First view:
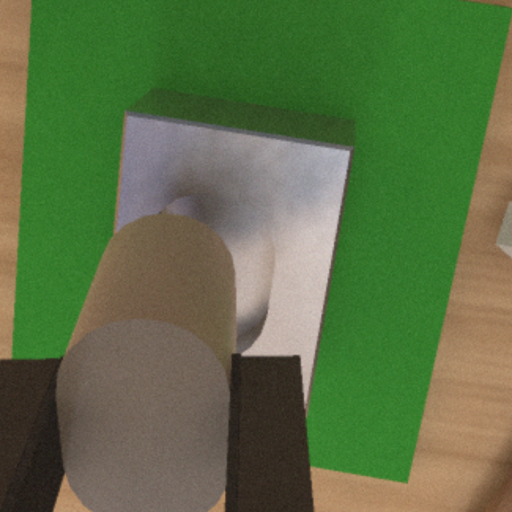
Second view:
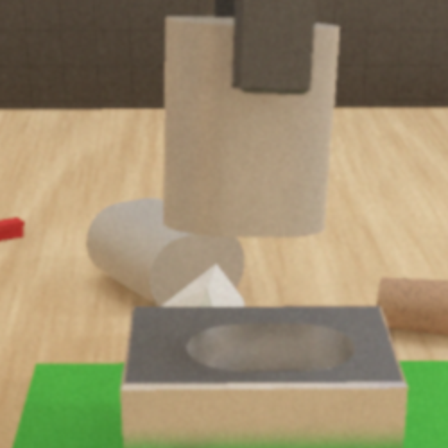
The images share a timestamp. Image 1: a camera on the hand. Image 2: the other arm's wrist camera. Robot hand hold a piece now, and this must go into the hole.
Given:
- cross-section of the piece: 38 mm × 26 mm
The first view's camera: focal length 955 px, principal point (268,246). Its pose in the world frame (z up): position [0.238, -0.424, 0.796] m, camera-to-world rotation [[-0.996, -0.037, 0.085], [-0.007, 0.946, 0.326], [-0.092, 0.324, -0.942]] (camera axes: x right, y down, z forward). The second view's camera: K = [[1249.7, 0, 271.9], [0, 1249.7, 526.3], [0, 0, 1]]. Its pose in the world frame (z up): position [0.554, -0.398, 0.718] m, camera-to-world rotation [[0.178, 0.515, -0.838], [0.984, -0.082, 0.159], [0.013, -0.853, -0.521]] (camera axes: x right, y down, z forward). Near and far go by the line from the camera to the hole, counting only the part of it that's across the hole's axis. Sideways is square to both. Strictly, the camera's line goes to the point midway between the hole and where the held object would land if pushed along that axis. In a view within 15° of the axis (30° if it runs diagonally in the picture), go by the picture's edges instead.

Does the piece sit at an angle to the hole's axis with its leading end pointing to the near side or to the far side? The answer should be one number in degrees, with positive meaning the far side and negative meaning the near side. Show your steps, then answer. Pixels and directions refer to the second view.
Leading end at (244,225)
20 mm back along its center line: (248,135)
If it were straight, that would be at (244,137)
The difference has a component of 2.6 px to the far side
At about 1.13 px/mm, that's 2.6 / 1.13 = 2.3 mm
Its rear end leans asin(2.3 / 20) = 7° that way, so its leading end points to the near side
Final answer: -7
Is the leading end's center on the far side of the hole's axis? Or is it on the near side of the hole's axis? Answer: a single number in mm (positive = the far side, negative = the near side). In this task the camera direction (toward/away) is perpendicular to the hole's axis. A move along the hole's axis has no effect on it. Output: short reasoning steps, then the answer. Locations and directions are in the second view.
The second view: leading end at (244,225), hole at (271,346)
The first view: leading end at (169,304), hole at (206,280)
Let g be the gap along the axis, d the offset away from the second view's camera, and s the offset to the right in the second view
s ≈ -6.7 mm
In the second view it looks 27.9 mm out along the axis: 0.92 g + 0.39 d = 27.9
In the first view it looks -4.8 mm across the axis (right is positive): 0.98 d + 0.22 s = -4.8
Solving: g = 31.8 mm, d = -3.4 mm
Final answer: -3.4
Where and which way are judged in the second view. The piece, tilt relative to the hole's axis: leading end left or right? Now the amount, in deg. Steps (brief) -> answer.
Leading end at (244,225)
20 mm back along its center line: (248,135)
If it were straight, that would be at (244,137)
The difference has a component of 3.6 px right
At about 4.44 px/mm, that's 3.6 / 4.44 = 0.8 mm
Its rear end leans asin(0.8 / 20) = 2° that way, so its leading end points left
Final answer: Left, 2 degrees
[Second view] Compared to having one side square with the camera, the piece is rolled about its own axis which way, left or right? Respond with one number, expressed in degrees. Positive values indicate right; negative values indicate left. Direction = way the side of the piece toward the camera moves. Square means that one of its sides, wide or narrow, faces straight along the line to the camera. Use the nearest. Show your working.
Across its leading end, its midline runs from (164,224) to (322,226)
Square to the camera, that would run from (163,220) to (324,229)
So it's rolled about 11° right
Final answer: 11
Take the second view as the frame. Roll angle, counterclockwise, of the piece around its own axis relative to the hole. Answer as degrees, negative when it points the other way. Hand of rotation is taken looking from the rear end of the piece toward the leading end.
8
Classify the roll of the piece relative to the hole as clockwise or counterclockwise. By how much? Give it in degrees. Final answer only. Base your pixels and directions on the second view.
Counterclockwise, 8 degrees
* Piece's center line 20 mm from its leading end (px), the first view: (159,354)
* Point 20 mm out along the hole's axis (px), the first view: (191,314)
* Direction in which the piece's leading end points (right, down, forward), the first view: [-0.01, -0.38, 0.92]
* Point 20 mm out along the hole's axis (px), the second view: (272,269)
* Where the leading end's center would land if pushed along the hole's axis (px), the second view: (244,351)
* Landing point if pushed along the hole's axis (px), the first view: (196,250)
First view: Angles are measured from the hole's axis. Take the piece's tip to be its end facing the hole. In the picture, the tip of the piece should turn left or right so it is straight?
right
